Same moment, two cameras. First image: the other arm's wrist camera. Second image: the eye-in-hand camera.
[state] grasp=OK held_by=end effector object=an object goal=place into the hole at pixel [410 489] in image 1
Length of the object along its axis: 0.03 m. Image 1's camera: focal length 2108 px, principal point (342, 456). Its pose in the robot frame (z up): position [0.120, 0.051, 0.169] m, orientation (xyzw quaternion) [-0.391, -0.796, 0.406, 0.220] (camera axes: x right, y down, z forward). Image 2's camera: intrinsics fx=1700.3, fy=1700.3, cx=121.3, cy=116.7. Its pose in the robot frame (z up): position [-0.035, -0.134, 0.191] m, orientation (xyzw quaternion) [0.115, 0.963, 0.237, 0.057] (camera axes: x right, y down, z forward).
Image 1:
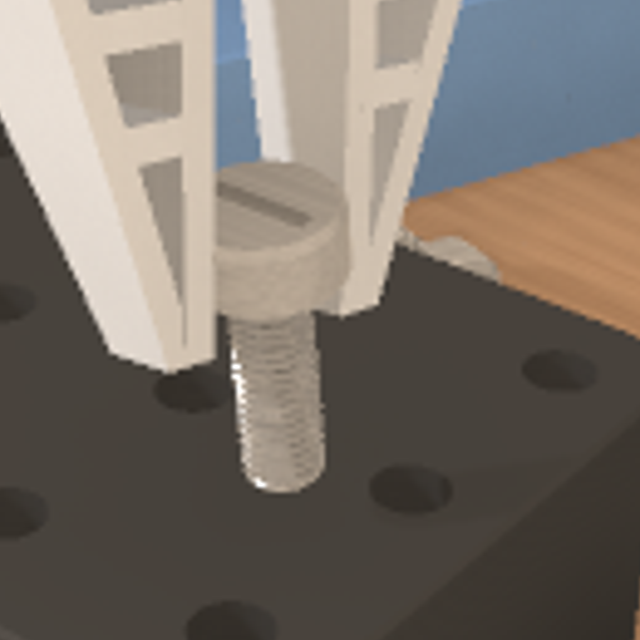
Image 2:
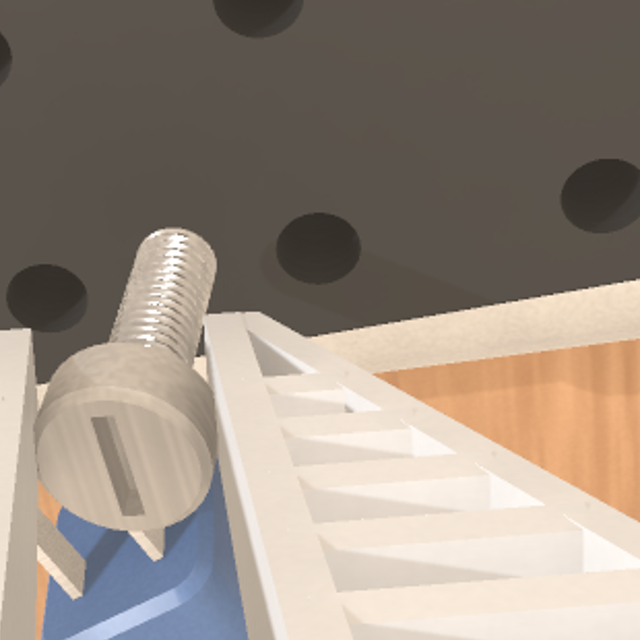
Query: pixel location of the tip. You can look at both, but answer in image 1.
(284, 466)

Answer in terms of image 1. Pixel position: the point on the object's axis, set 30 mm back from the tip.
(260, 204)

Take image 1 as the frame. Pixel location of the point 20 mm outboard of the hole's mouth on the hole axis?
(421, 317)

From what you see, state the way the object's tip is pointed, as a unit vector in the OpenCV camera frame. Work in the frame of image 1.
[0.05, 0.75, 0.66]

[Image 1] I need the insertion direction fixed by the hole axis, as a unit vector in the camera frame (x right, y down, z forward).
[-0.03, 0.82, 0.57]

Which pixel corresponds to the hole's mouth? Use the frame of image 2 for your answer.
(318, 249)

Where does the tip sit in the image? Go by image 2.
(177, 260)

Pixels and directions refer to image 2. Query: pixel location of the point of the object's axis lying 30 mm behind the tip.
(118, 466)

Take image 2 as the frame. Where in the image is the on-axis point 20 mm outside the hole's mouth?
(328, 368)

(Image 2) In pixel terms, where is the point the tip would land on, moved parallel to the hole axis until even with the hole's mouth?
(179, 221)

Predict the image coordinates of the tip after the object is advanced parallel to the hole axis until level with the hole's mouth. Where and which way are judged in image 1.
(283, 525)

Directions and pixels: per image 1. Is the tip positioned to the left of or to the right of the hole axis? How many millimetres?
left, 12.4 mm

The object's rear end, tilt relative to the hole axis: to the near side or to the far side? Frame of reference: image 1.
near side

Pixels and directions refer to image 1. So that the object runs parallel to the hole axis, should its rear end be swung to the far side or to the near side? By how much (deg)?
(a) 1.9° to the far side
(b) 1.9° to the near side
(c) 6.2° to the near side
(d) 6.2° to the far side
d

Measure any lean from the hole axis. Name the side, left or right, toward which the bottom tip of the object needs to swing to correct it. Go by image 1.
left

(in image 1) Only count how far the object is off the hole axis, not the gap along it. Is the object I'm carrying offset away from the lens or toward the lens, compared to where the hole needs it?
It's offset toward the lens.

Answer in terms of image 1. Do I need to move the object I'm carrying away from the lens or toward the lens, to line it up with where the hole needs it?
I need to move it away from the lens.

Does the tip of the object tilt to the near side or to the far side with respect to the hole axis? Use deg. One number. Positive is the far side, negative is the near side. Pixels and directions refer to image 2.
-1.3
